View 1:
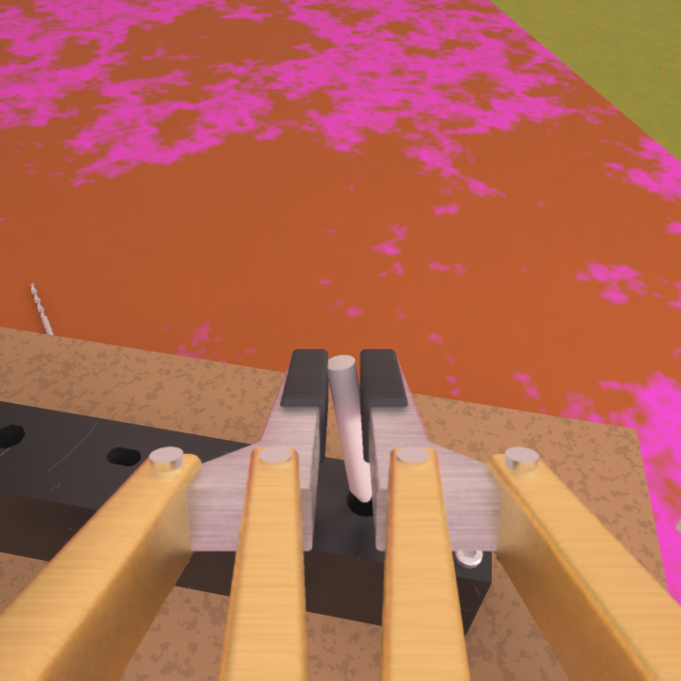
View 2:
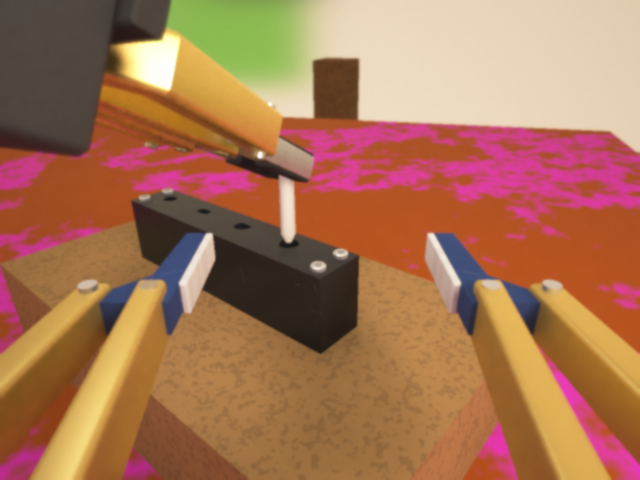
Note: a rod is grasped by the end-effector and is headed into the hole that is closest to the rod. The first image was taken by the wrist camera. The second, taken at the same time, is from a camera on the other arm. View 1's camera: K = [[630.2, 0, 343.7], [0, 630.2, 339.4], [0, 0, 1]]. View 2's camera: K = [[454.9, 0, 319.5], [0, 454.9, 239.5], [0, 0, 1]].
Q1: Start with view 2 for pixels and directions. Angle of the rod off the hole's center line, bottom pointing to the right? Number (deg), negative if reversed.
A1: -0.5

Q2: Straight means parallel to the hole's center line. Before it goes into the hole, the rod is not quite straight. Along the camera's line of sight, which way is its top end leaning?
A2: Away from the camera

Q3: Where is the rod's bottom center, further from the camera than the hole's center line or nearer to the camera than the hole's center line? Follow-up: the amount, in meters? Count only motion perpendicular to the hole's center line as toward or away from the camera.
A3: nearer, 0.0001 m
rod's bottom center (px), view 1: (365, 498)
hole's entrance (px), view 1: (365, 499)
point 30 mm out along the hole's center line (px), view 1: (375, 423)
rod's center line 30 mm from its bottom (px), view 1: (346, 394)
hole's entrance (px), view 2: (288, 243)
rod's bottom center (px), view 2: (288, 242)
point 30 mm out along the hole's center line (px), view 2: (285, 177)
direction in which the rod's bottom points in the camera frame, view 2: [0.03, 1.00, 0.07]
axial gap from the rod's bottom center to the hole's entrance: 0.0006 m
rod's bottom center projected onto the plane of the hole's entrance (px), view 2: (288, 243)
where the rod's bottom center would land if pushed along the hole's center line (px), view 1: (364, 499)
